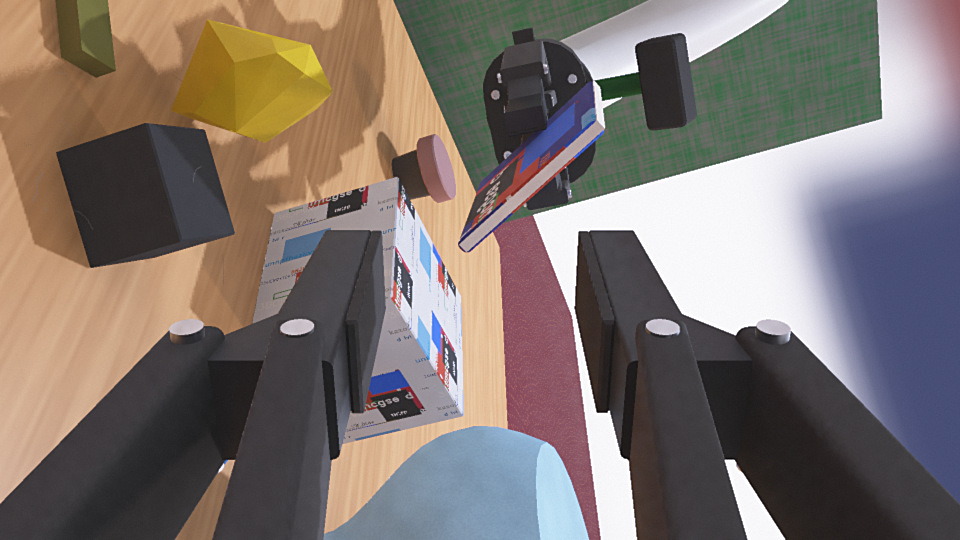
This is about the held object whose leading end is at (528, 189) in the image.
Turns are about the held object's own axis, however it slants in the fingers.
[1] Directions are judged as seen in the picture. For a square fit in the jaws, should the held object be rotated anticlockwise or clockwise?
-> clockwise
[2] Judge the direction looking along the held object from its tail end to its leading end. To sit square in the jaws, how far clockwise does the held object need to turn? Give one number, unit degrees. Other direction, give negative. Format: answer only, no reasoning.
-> -32
